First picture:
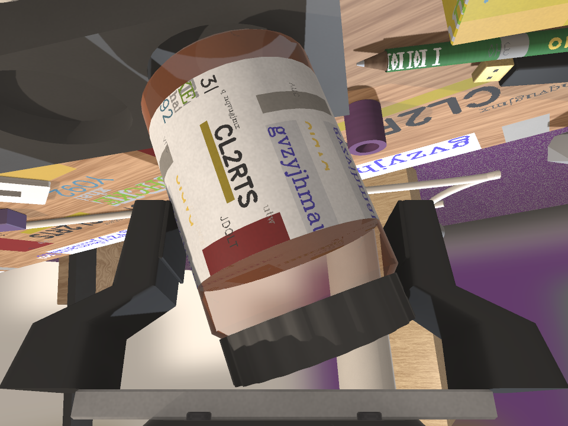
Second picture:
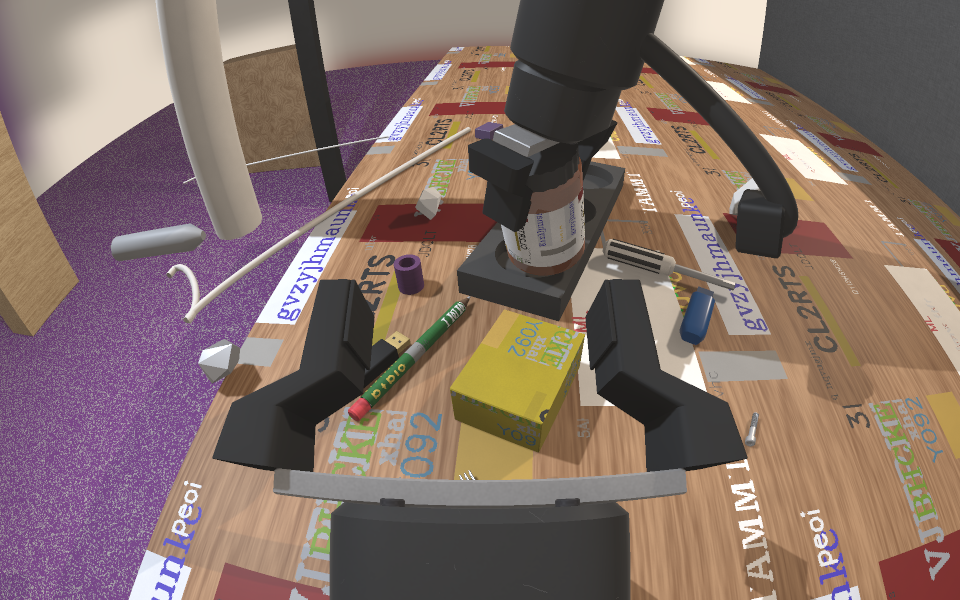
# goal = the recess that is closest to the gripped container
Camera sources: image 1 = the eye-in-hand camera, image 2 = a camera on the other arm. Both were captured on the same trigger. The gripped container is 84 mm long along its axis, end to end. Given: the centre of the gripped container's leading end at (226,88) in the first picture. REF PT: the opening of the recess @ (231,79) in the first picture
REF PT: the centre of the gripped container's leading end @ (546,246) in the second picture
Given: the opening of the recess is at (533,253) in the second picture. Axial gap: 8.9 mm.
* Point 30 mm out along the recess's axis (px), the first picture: (236,161)
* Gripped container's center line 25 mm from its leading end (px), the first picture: (252,157)
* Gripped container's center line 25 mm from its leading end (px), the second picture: (542,220)
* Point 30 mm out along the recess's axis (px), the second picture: (534,216)
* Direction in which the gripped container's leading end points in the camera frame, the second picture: [0.20, 0.57, 0.80]
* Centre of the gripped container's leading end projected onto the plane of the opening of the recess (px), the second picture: (545,256)
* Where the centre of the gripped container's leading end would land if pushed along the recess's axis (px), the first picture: (225,63)

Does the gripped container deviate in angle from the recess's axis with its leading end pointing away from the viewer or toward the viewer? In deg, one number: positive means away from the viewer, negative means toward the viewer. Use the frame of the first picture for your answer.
2

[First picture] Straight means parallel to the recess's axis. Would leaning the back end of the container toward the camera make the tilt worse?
Yes

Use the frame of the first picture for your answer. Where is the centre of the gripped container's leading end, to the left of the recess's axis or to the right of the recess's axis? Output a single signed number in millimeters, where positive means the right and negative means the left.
-2

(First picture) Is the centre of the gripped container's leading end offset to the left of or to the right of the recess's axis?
Left

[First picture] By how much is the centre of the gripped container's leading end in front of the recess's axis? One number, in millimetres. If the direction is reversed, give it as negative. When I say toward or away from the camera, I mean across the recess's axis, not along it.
9

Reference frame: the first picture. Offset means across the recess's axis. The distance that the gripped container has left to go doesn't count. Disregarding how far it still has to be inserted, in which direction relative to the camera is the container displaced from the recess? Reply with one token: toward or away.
toward

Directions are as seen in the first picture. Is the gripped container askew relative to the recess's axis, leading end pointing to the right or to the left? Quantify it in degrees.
15° left

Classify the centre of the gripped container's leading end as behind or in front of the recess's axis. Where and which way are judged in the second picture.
In front

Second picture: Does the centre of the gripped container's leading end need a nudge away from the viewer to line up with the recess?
Yes
